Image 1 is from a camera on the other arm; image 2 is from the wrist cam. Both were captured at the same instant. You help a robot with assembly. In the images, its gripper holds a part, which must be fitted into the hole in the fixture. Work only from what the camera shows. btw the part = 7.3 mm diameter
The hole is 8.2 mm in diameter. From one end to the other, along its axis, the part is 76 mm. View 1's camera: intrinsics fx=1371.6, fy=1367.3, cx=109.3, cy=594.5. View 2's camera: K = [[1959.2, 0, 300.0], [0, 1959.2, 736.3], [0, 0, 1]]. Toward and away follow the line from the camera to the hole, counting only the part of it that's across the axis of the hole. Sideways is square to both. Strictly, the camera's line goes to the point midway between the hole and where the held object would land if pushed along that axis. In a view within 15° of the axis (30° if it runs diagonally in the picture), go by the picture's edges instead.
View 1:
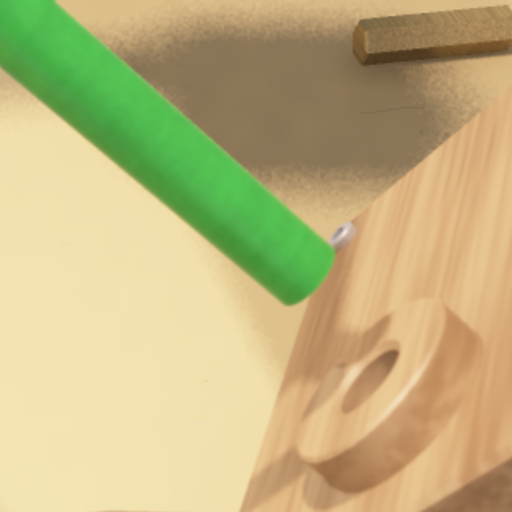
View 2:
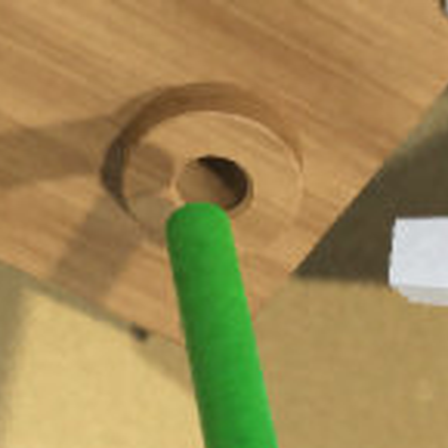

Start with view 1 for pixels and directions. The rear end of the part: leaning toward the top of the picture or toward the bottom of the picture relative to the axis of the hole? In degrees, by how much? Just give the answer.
0°
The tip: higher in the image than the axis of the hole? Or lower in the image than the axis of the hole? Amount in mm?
Higher, 3.8 mm
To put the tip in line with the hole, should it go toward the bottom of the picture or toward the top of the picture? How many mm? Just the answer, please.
Down, 3.8 mm
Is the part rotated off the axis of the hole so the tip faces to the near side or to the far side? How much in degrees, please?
Far side, 9°
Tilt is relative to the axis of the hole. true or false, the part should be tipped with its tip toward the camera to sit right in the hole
true
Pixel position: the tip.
[306, 275]
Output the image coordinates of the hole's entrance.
[365, 377]
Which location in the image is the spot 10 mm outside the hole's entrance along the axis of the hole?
[293, 315]
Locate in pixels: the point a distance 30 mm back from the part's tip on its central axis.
[75, 75]
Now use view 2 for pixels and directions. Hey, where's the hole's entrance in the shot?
[212, 189]
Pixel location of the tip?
[197, 229]
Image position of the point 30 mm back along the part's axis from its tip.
[236, 425]
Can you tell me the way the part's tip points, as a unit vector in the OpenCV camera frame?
[-0.16, -0.80, 0.57]
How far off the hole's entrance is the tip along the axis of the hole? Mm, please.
11.3 mm
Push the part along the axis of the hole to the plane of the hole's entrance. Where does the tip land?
[200, 162]
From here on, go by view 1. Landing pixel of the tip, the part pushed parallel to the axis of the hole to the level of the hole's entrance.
[388, 346]
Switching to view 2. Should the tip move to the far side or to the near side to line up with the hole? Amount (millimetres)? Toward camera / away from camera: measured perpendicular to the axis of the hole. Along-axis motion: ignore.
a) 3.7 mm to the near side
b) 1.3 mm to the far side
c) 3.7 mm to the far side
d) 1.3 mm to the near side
c
